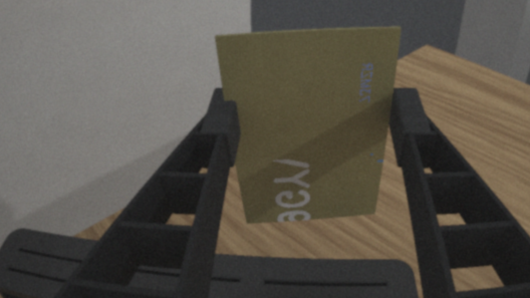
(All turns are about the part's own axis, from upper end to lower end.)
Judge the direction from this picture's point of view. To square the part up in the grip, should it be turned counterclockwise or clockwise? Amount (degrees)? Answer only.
6 degrees clockwise
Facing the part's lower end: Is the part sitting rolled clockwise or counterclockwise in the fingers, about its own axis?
Clockwise
